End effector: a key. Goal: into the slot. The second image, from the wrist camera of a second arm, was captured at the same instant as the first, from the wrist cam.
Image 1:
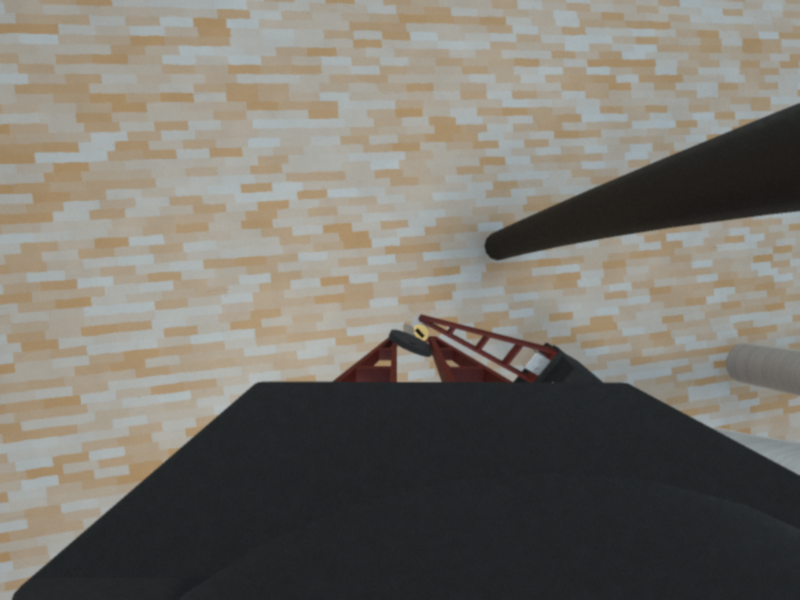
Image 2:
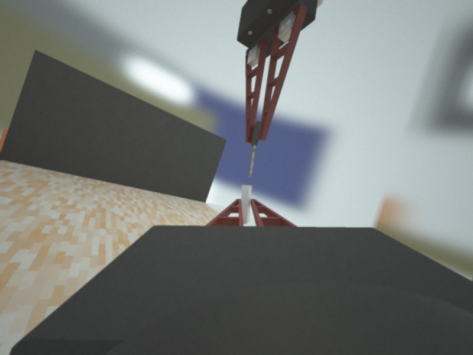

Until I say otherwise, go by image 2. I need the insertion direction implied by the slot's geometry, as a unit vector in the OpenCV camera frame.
[-0.07, 0.99, -0.10]

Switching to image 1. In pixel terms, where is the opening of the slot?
(419, 333)

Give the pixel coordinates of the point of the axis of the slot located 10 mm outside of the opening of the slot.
(419, 336)

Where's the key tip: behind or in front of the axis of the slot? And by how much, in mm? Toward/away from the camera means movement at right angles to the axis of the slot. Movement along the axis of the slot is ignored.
in front, 7.5 mm

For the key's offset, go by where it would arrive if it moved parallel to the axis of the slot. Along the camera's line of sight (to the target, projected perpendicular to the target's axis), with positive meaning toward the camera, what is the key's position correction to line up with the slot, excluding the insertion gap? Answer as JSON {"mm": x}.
{"mm": -7.5}

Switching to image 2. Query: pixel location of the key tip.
(249, 176)

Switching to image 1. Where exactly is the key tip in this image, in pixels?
(408, 326)

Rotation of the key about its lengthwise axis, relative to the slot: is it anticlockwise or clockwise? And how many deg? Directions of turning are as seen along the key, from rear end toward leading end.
anticlockwise, 24°

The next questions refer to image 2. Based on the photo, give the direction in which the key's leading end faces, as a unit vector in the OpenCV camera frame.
[-0.16, 0.99, -0.06]

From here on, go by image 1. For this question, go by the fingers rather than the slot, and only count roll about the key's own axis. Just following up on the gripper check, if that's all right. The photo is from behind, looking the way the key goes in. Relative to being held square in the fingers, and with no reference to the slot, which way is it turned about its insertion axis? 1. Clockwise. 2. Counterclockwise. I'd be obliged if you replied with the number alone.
1

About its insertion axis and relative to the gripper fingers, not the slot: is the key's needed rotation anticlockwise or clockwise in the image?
anticlockwise

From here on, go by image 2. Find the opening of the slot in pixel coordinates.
(247, 185)

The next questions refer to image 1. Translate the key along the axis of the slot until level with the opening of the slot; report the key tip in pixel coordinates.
(409, 322)

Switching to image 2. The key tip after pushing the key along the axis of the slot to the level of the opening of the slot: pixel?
(248, 186)

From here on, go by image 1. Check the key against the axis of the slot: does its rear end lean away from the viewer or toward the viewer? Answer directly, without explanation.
toward

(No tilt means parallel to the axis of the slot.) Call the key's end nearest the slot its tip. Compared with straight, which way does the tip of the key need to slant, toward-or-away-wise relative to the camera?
Toward the camera

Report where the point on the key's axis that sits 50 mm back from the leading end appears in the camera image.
(411, 343)

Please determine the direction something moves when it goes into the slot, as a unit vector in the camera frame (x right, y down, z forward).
[0.07, -0.17, 0.98]

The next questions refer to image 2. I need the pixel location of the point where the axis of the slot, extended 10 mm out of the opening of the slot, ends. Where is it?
(247, 175)

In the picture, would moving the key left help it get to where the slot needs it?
Yes

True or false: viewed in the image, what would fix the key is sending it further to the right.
False
